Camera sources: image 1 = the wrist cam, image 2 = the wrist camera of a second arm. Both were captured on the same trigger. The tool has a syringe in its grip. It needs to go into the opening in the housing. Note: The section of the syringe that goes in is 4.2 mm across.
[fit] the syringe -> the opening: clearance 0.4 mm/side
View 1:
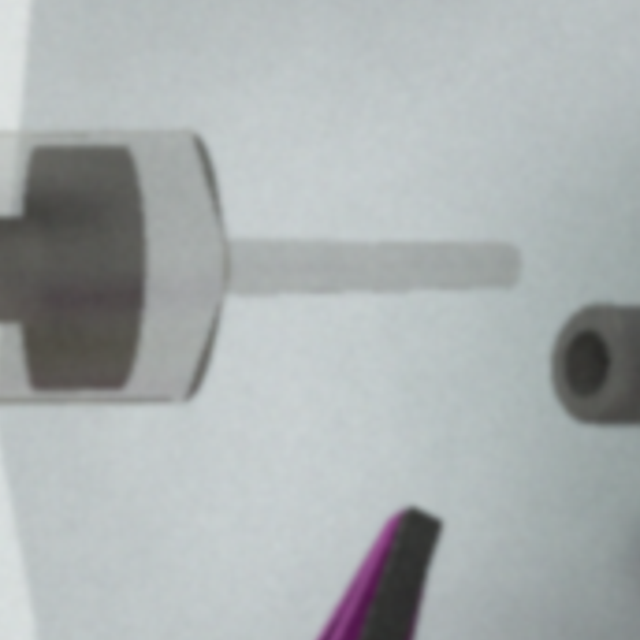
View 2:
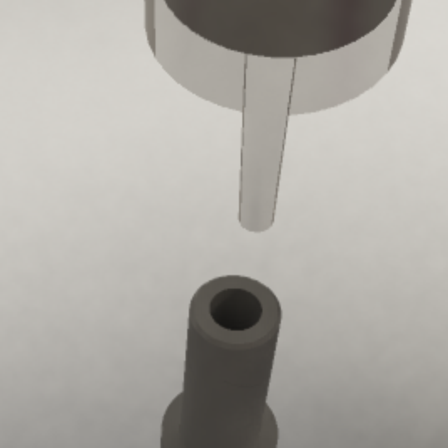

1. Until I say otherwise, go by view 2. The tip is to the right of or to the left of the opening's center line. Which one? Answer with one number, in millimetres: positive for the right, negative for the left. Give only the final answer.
0.7
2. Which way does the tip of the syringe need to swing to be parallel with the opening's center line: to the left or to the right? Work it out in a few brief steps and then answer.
Tip at (256, 218)
20 mm back along its center line: (270, 58)
If it were straight, that would be at (279, 53)
The difference has a component of 8.0 px to the left
At about 12.59 px/mm, that's 8.0 / 12.59 = 0.6 mm
Its back end leans asin(0.6 / 20) = 2° that way, so its tip points to the right
Answer: left
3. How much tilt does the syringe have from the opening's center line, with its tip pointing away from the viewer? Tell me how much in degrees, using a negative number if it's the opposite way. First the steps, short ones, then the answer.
If it were straight, the syringe would be seen about 41° from end-on
It's seen about 39° from end-on
Its back end leans 41 - 39 = 2° toward the viewer, so its tip points away from the viewer
Answer: 2
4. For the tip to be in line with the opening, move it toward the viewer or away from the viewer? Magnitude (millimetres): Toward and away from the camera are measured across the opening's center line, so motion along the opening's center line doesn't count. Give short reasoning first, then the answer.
View 2: tip at (256, 218), opening at (235, 309)
View 1: tip at (508, 265), opening at (585, 364)
Let g be the gap along the axis, d the offset away from view 2's camera, and s the offset to the right in view 2
s ≈ 0.7 mm
In view 2 it looks 8.6 mm out along the axis: 0.6 g + 0.8 d = 8.6
In view 1 it looks -7.0 mm across the axis (down is positive): -0.92 d - 0.38 s = -7.0
Solving: g = 4.6 mm, d = 7.3 mm
Answer: 7.3 mm toward
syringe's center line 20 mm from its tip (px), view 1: (235, 268)
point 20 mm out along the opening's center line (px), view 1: (307, 353)
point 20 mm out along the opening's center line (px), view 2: (255, 159)
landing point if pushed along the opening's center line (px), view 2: (251, 250)
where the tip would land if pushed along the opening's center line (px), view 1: (572, 267)
